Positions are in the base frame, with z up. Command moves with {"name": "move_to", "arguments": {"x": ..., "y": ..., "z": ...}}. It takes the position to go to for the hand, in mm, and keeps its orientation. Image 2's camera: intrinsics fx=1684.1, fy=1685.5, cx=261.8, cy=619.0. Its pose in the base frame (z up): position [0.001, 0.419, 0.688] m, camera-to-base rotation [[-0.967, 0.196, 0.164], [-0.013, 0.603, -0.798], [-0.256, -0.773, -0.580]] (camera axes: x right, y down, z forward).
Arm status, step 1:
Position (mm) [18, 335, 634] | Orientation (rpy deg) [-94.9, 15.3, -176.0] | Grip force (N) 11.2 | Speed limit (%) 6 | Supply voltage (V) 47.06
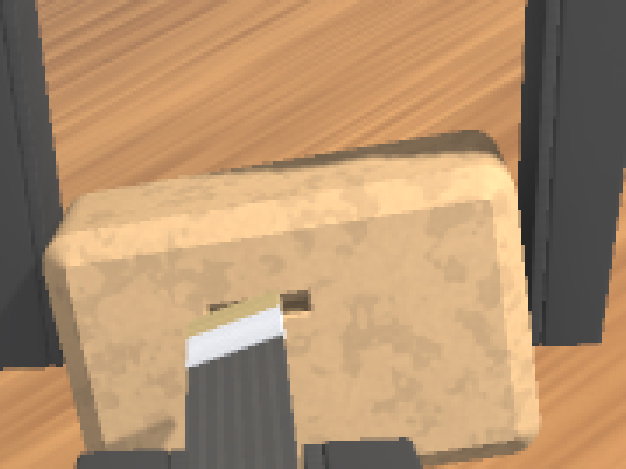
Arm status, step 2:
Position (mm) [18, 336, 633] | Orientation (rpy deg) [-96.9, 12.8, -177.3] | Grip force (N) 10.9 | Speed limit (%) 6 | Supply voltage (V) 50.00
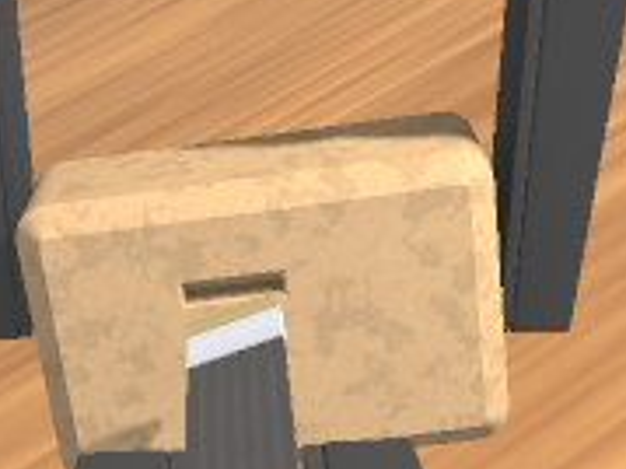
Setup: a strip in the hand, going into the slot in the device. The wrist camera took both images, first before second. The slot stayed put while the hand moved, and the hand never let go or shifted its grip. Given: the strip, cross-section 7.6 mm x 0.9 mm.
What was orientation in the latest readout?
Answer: [-96.9, 12.8, -177.3]
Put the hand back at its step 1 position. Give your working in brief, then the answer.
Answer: Now at [18, 336, 633]
Move by [0, -1, 1]
x: 18 + 0 = 18
y: 336 - 1 = 335
z: 633 + 1 = 634
Answer: {"name": "move_to", "arguments": {"x": 18, "y": 335, "z": 634}}
